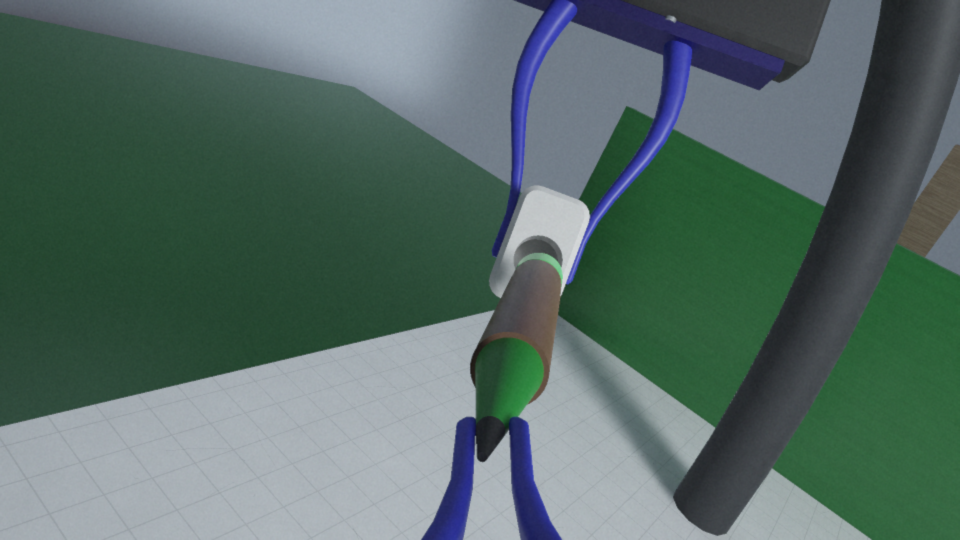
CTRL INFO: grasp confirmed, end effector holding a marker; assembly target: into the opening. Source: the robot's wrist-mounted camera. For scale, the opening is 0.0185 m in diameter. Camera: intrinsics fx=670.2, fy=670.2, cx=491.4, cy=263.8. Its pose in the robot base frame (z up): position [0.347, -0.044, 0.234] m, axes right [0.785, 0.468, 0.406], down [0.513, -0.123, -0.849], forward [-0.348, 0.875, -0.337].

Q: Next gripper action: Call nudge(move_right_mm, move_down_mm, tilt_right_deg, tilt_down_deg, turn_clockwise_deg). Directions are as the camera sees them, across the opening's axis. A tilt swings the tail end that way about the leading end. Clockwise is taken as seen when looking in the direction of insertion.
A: nudge(0.7, -6.3, 7, -13, 0)
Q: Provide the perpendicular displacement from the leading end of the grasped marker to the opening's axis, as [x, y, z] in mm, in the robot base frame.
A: [-2.8, 1.3, 5.6]
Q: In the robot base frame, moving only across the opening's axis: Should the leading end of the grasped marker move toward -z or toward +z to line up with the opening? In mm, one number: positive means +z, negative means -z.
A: 5.6
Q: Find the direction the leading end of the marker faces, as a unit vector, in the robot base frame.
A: [-0.33, 0.94, -0.11]
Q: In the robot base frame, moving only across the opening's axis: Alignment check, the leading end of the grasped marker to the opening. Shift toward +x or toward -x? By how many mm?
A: -x, 2.8 mm
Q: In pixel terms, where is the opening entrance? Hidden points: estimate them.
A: (538, 259)
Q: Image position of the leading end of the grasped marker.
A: (538, 276)
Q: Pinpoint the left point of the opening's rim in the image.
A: (513, 259)
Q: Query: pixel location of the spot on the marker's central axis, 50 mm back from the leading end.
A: (527, 313)
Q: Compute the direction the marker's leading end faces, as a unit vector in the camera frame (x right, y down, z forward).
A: [0.13, -0.19, 0.97]
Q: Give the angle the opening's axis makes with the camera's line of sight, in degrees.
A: 4°
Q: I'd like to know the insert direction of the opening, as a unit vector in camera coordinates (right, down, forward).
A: [0.02, 0.03, 1.00]
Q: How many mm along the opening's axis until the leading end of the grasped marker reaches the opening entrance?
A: Hard to tell from nearly end-on: about 3 to 29 mm. A side view would help.
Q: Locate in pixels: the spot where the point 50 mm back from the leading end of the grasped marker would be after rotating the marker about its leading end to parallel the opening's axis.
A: (548, 273)
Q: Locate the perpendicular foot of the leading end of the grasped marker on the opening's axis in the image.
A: (540, 257)
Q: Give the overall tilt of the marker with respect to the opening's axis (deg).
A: 14°
